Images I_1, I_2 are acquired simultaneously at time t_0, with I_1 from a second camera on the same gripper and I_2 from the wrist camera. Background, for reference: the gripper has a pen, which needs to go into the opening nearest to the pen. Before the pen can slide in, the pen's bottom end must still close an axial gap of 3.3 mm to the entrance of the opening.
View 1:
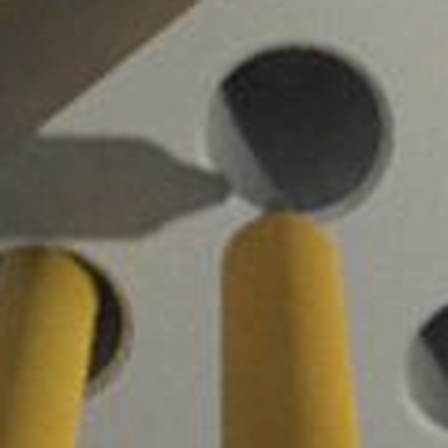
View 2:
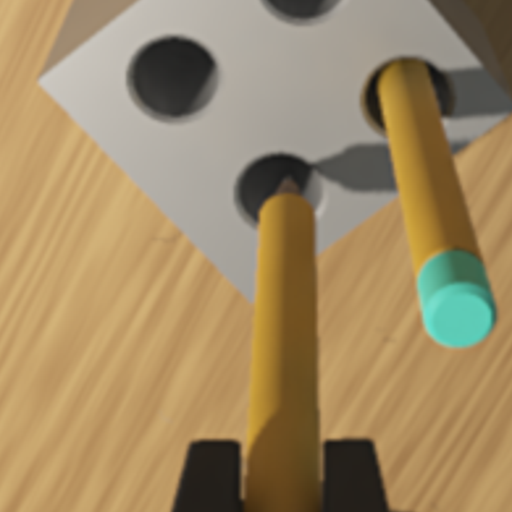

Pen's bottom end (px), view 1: (276, 204)
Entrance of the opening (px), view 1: (293, 136)
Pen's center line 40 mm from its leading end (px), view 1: (287, 414)
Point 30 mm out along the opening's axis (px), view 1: (295, 293)
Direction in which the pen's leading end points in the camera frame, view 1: [0.00, -0.56, 0.83]
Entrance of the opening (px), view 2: (280, 193)
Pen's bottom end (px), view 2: (288, 178)
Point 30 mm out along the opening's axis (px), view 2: (282, 278)
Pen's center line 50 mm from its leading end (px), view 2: (285, 346)
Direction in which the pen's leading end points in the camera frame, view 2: [-0.02, -0.34, 0.94]
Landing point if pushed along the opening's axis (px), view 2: (288, 170)
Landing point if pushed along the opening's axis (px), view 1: (276, 188)
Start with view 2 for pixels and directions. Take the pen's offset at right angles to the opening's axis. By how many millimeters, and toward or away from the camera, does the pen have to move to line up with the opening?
5 mm away from the camera.
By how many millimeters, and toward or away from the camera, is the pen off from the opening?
5 mm toward the camera.
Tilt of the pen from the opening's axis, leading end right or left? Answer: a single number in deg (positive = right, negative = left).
1
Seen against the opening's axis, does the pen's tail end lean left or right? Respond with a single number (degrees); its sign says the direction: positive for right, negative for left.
-1
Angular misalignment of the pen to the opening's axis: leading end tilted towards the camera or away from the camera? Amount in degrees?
Towards, 3 degrees
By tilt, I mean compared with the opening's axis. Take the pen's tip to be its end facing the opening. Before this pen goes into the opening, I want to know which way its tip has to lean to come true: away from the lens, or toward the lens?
Away from the lens
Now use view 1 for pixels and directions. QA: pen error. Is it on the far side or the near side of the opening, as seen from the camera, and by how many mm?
Far side, 5 mm
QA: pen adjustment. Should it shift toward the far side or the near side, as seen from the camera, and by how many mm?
Near side, 5 mm
